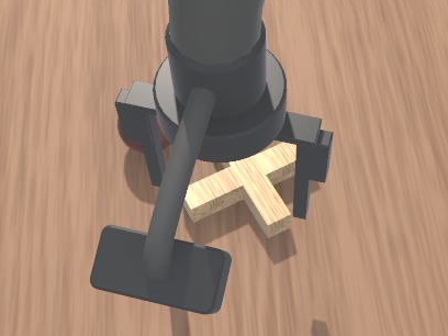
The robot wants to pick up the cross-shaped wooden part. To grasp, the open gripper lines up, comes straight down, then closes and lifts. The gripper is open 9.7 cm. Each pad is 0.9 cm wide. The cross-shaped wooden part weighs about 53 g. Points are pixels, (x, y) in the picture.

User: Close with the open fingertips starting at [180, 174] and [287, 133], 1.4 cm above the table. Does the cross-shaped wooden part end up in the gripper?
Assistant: Yes.
